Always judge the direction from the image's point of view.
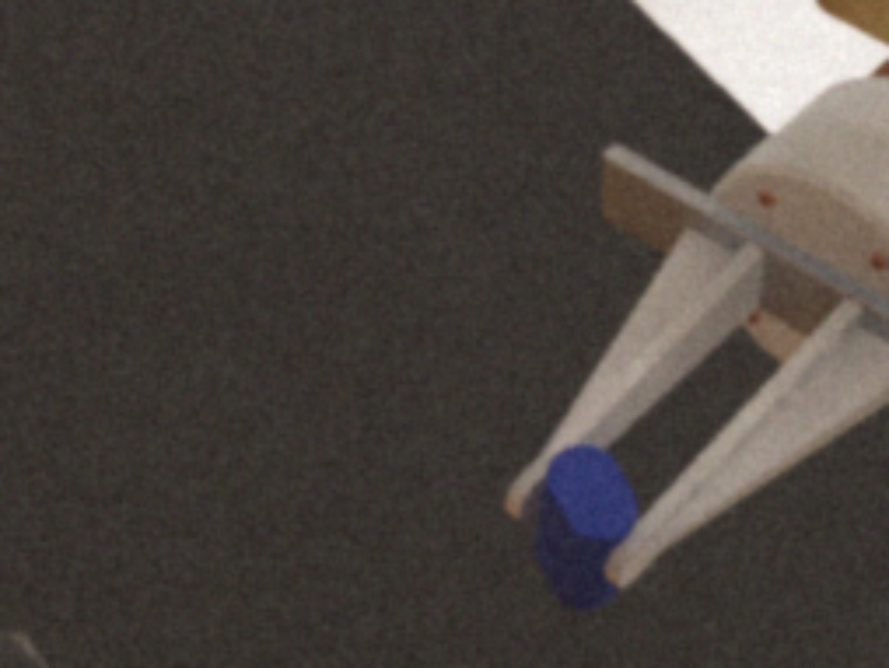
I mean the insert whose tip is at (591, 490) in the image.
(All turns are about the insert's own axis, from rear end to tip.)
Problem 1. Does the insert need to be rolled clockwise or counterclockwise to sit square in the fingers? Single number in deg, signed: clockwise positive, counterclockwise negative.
-23
